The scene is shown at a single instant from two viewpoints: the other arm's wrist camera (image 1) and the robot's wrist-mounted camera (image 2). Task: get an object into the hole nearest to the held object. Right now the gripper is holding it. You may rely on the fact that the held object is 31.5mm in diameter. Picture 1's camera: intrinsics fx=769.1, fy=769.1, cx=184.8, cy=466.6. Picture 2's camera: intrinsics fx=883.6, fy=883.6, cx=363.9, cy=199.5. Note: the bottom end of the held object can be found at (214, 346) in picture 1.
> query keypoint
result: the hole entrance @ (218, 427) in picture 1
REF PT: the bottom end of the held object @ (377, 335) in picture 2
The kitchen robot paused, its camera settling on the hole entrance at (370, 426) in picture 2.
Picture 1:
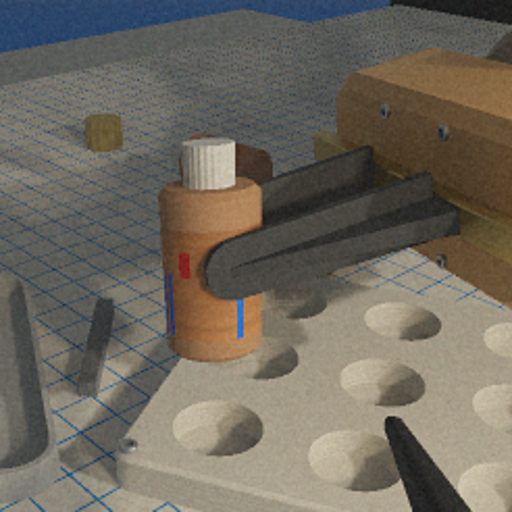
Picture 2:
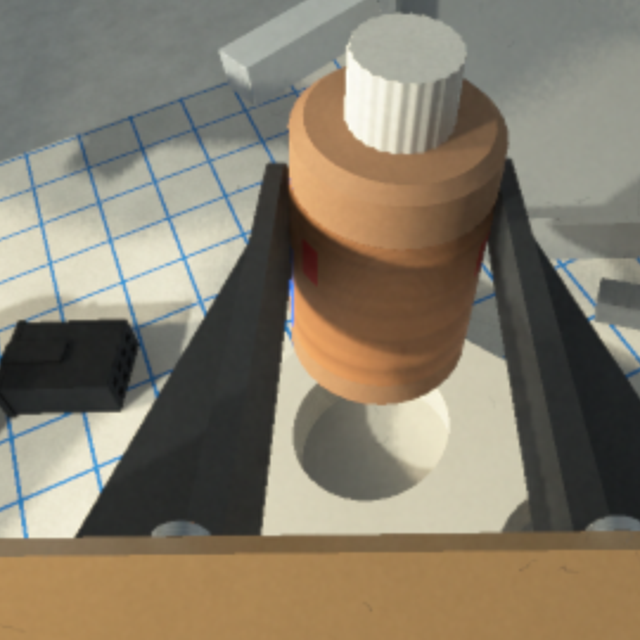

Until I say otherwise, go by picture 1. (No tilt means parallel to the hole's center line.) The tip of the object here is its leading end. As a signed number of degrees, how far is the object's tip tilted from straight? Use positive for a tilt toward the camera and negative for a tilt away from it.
+10°

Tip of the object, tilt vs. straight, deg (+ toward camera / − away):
10°

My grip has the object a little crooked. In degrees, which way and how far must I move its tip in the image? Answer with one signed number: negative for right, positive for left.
3°

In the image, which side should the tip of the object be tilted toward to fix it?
Left

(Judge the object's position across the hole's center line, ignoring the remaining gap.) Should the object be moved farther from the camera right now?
No

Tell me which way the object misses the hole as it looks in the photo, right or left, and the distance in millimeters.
Left, 2 millimeters

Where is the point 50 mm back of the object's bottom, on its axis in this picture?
(209, 192)

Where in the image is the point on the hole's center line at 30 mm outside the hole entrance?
(220, 356)

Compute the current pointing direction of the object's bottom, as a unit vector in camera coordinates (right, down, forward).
[0.05, 0.86, 0.51]

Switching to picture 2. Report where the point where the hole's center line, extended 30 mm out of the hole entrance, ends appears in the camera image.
(350, 341)

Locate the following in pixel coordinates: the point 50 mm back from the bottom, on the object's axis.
(398, 129)

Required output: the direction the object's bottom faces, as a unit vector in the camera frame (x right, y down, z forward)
[-0.05, 0.70, 0.71]

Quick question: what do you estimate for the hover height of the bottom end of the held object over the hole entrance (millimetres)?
31 mm

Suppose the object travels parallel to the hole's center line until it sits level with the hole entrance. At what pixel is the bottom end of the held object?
(394, 422)

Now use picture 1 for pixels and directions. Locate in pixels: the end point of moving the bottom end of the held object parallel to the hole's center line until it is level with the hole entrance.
(212, 419)

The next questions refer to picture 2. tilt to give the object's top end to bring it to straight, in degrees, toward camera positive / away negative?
-2°

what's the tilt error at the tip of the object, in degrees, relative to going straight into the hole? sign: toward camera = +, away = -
-2°

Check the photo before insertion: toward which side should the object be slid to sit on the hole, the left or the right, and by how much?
The left, 5 mm
